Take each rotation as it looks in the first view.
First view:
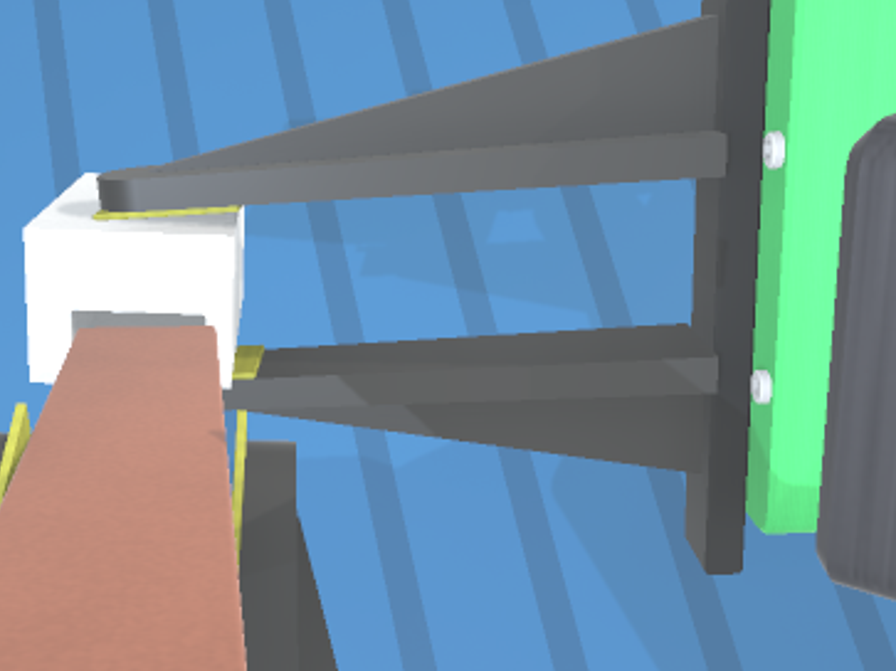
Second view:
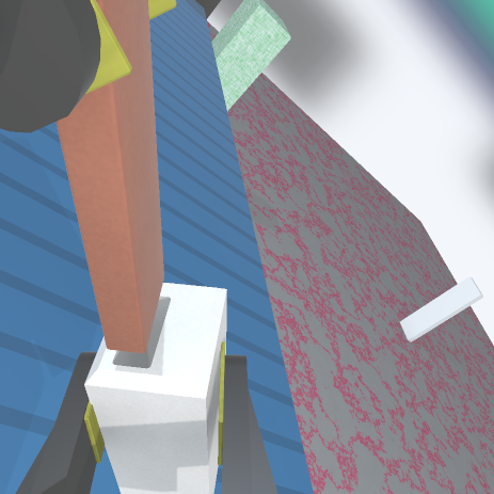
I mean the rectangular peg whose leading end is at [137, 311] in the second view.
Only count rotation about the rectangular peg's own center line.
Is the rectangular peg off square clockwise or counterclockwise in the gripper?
Counterclockwise
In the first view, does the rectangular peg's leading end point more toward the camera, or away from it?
Away
